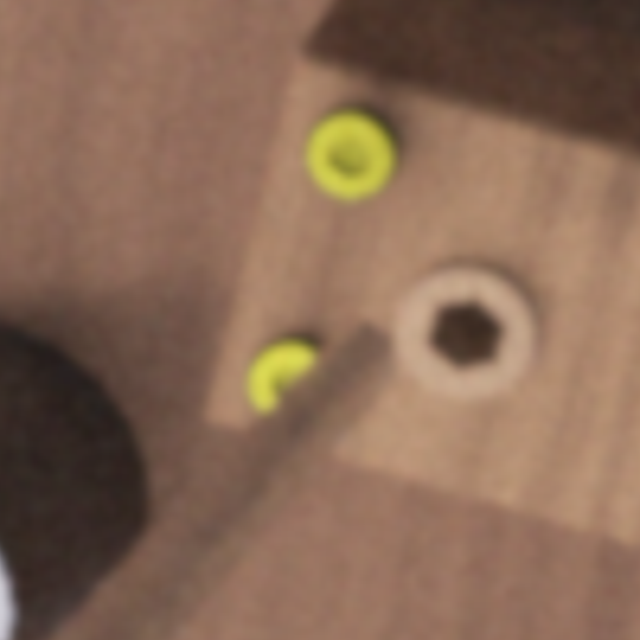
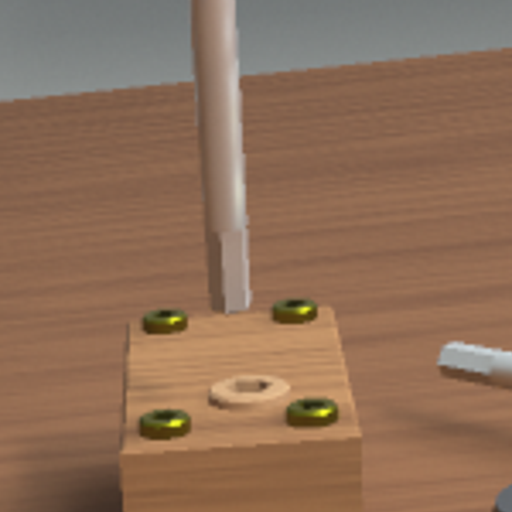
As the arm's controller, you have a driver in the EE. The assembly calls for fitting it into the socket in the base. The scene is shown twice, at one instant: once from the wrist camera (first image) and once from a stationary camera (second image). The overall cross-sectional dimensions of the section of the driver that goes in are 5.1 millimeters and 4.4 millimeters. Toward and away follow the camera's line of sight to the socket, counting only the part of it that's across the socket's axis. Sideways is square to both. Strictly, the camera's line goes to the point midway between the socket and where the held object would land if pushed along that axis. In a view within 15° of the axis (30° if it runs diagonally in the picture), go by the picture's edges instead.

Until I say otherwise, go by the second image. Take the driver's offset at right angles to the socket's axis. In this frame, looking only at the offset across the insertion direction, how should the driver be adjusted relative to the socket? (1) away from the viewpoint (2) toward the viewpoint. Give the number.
1
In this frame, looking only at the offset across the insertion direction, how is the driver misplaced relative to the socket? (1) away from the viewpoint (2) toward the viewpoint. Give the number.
2
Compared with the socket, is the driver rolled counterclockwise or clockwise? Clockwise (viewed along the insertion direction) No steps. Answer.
counterclockwise
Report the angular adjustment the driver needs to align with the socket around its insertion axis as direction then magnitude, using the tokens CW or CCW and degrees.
CW 15
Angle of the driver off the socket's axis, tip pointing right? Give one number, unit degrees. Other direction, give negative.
+1
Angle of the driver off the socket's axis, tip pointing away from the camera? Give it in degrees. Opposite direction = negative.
+7
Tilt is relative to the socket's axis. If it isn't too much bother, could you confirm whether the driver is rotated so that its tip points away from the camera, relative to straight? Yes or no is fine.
Yes
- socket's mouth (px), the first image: (466, 334)
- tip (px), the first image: (367, 353)
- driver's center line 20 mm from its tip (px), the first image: (269, 464)
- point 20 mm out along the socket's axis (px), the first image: (413, 453)
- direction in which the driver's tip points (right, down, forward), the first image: [0.20, -0.22, 0.96]
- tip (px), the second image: (230, 307)
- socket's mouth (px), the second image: (248, 386)
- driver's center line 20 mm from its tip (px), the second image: (220, 138)
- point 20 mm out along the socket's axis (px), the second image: (240, 220)
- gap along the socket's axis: 11.2 mm
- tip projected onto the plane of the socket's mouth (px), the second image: (235, 400)
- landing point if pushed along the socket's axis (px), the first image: (399, 290)
